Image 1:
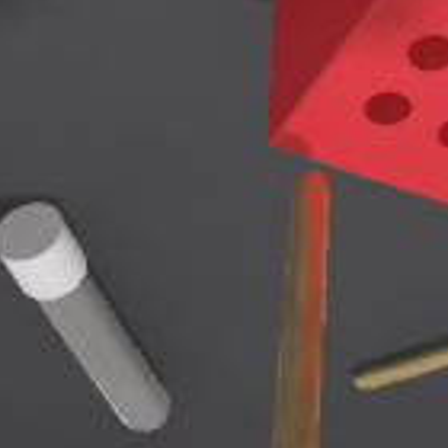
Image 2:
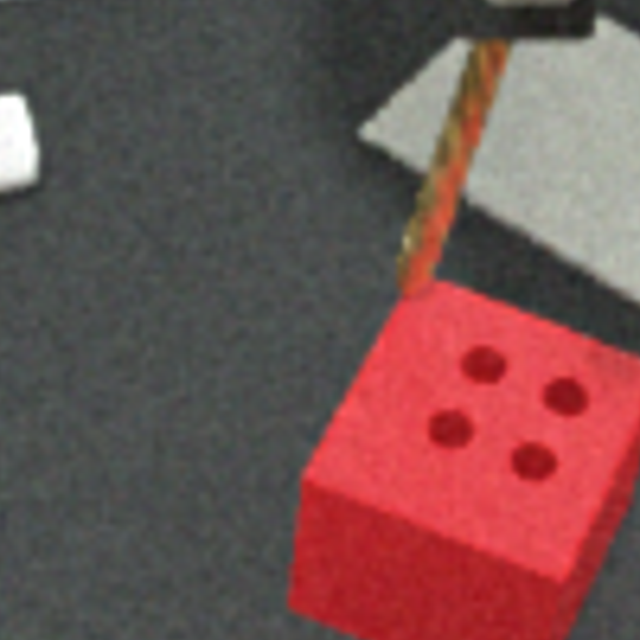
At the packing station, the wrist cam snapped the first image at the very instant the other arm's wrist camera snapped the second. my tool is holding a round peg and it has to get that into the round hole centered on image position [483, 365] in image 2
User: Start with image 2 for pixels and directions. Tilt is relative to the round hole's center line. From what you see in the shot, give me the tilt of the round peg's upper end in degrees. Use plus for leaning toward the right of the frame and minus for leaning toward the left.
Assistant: 8°
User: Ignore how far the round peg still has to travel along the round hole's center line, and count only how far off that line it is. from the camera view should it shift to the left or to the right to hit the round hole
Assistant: to the right
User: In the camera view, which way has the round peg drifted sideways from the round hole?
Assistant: To the left
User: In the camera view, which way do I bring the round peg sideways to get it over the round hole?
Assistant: To the right
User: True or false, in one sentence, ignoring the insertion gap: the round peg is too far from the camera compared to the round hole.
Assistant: True, it is too far from the camera.
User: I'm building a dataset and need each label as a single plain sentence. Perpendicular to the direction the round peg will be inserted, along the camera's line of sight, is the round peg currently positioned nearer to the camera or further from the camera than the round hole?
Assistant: It is positioned further from the camera.
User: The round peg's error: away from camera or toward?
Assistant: Away from the camera.
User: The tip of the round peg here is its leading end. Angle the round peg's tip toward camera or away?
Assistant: away
